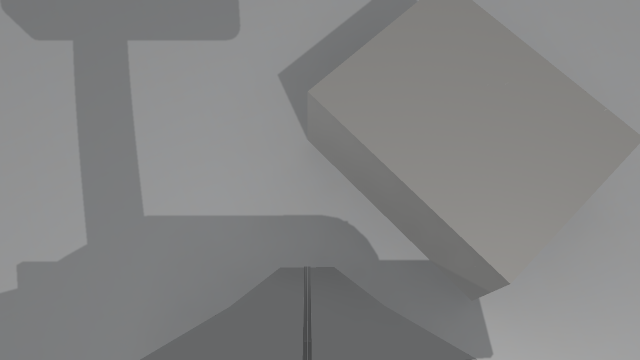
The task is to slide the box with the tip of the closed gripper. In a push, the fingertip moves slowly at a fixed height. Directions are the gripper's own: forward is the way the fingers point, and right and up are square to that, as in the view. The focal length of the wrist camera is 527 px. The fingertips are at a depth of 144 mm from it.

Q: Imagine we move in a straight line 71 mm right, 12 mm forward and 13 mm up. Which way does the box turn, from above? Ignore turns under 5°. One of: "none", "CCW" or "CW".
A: CCW
